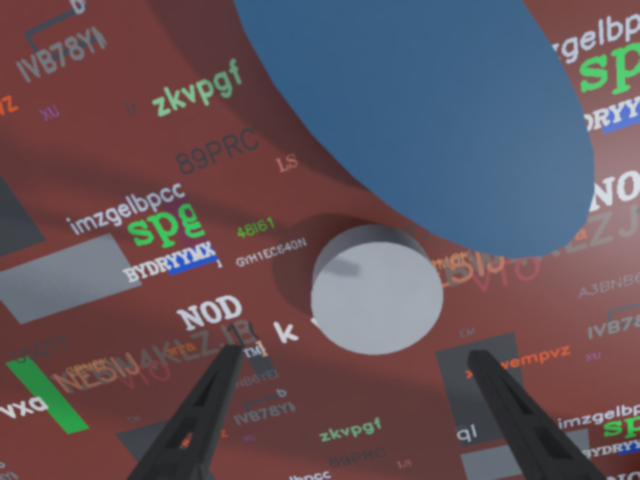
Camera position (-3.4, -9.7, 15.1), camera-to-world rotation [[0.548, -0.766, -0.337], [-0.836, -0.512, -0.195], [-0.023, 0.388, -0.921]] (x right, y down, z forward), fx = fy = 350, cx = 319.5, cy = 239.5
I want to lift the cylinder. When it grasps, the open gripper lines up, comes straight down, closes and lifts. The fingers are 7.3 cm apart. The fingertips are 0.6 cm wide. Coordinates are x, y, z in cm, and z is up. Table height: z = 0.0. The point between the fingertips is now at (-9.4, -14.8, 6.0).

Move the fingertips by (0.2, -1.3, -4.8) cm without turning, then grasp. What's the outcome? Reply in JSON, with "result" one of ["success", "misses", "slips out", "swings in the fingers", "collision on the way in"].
{"result": "success"}

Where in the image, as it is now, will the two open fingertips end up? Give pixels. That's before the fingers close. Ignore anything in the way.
(293, 291) and (453, 294)

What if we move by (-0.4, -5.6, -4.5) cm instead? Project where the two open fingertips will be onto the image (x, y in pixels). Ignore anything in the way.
(362, 345) and (514, 348)

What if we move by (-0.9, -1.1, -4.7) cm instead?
(277, 305) and (435, 308)

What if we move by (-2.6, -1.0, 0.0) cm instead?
(235, 412) and (439, 417)

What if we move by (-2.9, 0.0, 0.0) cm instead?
(204, 405) and (410, 410)

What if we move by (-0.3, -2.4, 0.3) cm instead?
(300, 395) and (520, 401)

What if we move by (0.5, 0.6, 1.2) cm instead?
(224, 360) and (478, 366)

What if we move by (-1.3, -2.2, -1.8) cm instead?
(286, 368) and (470, 372)
